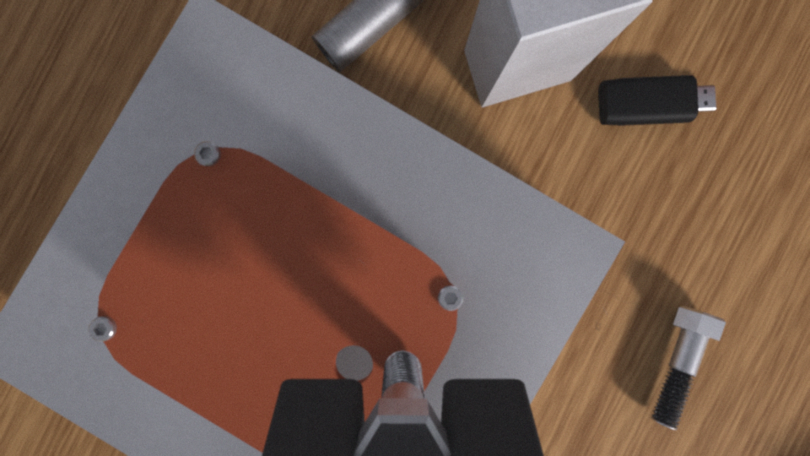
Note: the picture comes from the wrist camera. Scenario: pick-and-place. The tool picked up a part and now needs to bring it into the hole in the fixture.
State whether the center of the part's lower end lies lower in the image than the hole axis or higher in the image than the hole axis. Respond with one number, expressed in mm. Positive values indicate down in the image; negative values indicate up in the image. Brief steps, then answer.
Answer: Tip at [402, 367], hole at [353, 365]
Gap along the axis ≈ 1.9 mm
Pushed straight in, it lands at [402, 365]
Its miss has a component of 0.2 px down in the image
Scale that way ≈ 4.63 px/mm
Offset = 0.2 / 4.63 = 0.0 mm
So: 0.0
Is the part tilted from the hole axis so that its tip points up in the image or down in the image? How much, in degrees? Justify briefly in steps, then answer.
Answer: Tip at [402, 367]
30 mm back along its center line: [402, 439]
If it were straight, that would be at [401, 418]
The difference has a component of 20.9 px down in the image
At about 6.63 px/mm, that's 20.9 / 6.63 = 3.2 mm
Its rear end leans asin(3.2 / 30) = 6° that way, so its tip points up in the image
So: up, 6 deg
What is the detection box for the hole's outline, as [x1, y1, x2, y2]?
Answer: [333, 345, 372, 384]
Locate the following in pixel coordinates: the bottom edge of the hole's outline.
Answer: [353, 385]
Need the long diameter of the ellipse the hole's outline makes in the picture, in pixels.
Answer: 40 px
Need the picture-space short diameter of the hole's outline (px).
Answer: 39 px
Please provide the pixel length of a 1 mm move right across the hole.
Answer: 4.6
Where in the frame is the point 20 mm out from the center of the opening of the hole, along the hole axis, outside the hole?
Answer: [341, 393]
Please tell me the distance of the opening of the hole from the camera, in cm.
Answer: 11.1 cm
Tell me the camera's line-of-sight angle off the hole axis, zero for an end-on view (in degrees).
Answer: 15 deg
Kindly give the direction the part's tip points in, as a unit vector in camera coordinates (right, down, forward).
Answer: [0.00, -0.09, 1.00]
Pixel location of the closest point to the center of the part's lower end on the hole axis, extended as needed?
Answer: [352, 367]
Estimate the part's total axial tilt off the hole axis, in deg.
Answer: 6 deg
